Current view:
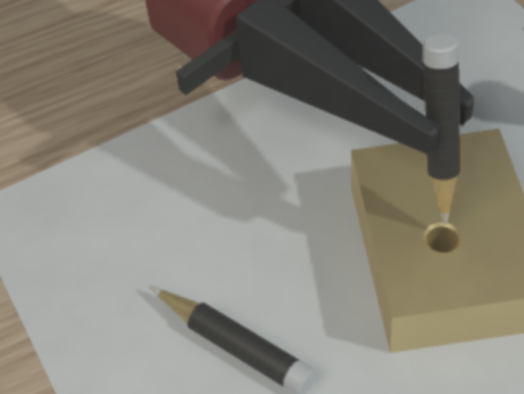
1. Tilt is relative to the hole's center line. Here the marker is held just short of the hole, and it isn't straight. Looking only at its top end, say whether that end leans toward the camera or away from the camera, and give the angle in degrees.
Away from the camera, 15°

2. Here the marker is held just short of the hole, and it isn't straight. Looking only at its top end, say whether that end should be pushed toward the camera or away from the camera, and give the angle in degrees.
Toward the camera, 15°

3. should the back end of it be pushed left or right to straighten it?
right

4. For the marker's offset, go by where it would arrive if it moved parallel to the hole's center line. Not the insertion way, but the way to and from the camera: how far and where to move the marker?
2.8 mm closer to the camera

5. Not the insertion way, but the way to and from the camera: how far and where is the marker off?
2.8 mm too far from the camera
